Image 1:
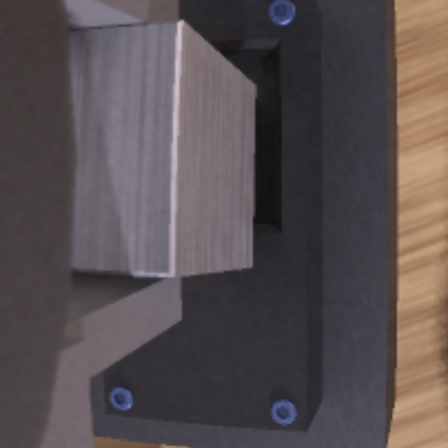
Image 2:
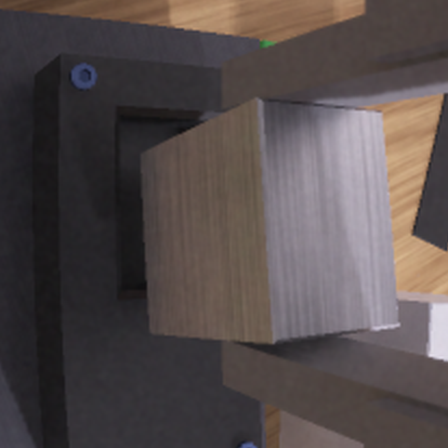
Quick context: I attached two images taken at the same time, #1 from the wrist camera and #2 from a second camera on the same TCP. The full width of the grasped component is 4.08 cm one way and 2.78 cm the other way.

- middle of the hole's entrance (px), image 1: [213, 136]
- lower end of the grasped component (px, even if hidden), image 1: [195, 175]
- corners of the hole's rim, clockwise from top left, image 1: [156, 52], [272, 46], [273, 225], [156, 223]
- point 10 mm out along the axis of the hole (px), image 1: [200, 134]
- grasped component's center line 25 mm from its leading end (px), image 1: [156, 164]
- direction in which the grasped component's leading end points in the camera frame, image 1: [0.19, 0.11, 0.98]
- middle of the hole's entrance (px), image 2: [178, 202]
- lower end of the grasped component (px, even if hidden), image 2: [198, 241]
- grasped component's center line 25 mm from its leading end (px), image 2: [253, 232]
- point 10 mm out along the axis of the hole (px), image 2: [196, 201]
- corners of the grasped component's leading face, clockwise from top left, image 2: [142, 156], [241, 160], [251, 321], [151, 330]
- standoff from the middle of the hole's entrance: 12 mm
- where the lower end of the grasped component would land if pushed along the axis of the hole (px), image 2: [177, 241]
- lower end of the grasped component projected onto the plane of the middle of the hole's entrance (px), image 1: [210, 175]
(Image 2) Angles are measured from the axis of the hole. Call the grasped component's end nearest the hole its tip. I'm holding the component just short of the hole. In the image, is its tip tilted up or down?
Down
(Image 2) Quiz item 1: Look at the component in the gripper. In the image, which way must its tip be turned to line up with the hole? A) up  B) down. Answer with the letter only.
A
